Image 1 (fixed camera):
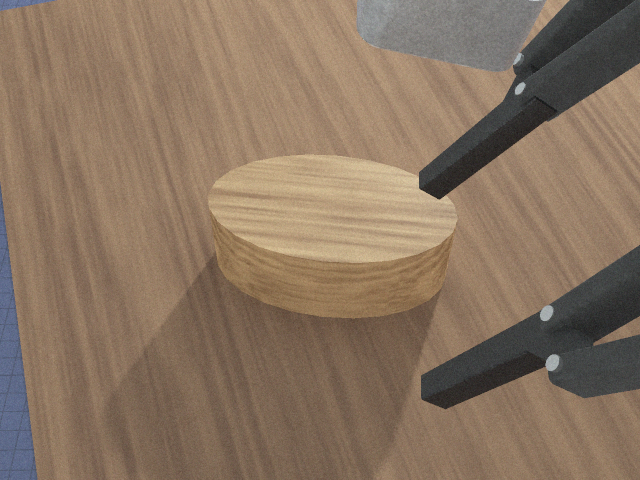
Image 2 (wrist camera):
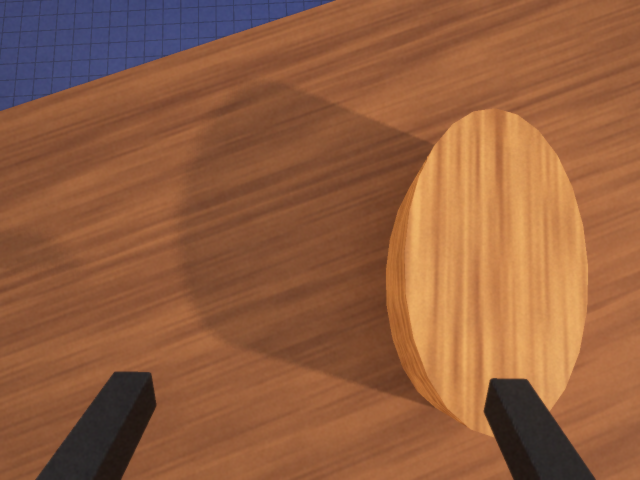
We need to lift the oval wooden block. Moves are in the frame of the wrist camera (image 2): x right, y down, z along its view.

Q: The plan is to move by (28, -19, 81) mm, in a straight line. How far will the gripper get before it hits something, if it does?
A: About 31 mm

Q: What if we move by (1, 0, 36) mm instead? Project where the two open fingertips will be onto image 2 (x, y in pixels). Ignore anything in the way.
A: (198, 351) and (445, 356)

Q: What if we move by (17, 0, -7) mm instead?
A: (221, 400) and (576, 406)

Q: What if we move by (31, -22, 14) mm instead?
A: (288, 289) and (581, 294)
